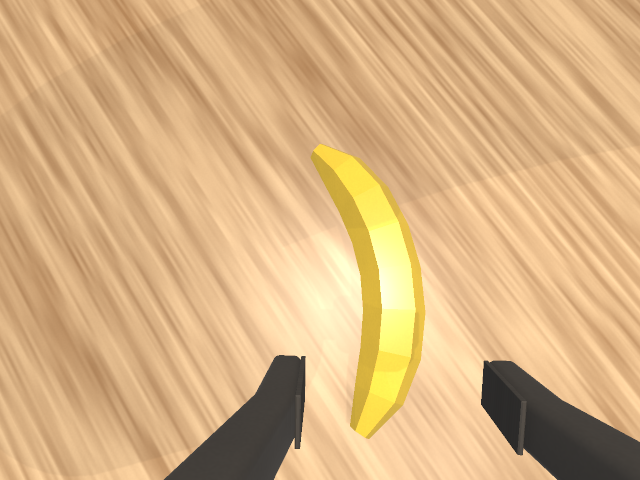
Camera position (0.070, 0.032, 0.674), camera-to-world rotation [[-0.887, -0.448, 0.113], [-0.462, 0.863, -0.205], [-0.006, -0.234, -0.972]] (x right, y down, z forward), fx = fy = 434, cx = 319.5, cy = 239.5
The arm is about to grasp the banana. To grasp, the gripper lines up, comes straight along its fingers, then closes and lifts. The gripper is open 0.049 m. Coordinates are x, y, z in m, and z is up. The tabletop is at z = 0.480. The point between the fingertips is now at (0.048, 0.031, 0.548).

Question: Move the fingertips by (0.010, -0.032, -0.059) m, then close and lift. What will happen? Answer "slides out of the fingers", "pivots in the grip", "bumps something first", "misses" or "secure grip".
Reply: secure grip

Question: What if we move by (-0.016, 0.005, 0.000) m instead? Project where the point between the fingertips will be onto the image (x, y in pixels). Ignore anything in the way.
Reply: (436, 426)

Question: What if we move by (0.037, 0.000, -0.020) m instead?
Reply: (282, 321)

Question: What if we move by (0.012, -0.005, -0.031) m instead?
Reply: (354, 344)
